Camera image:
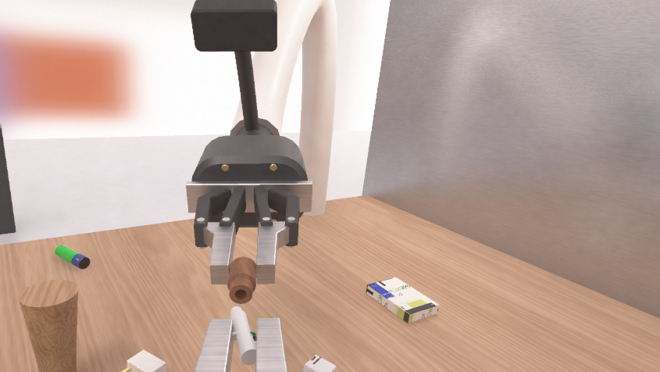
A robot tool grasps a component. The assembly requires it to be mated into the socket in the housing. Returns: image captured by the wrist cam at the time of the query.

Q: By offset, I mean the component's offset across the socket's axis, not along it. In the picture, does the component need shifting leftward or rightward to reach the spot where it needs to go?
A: It needs shifting rightward.

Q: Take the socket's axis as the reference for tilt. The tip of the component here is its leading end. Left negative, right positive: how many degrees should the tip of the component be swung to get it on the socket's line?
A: 14°

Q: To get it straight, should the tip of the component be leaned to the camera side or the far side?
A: Lean it 4° to the camera side.

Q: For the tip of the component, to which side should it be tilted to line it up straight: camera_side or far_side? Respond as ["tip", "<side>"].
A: ["tip", "camera_side"]

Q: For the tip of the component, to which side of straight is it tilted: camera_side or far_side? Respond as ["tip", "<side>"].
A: ["tip", "far_side"]
